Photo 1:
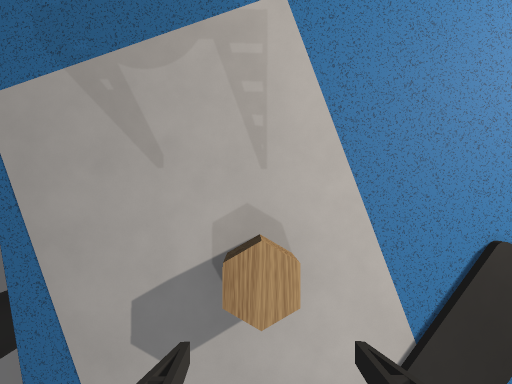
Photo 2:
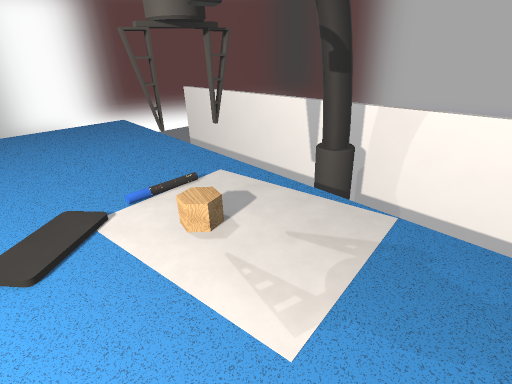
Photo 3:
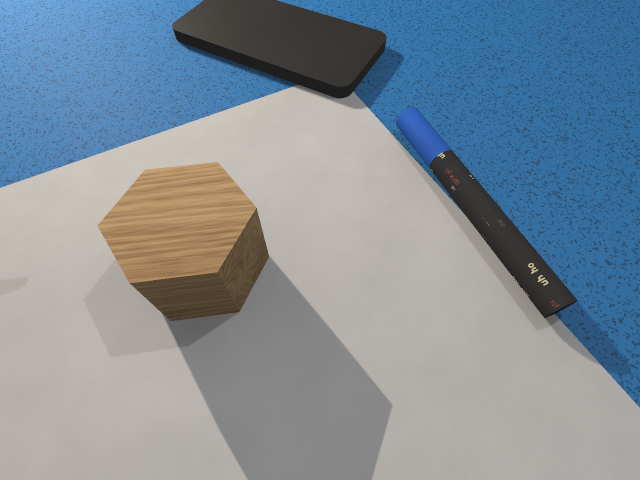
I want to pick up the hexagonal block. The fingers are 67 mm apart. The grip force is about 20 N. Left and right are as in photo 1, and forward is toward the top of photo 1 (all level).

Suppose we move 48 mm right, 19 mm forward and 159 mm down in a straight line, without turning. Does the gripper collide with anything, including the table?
Yes
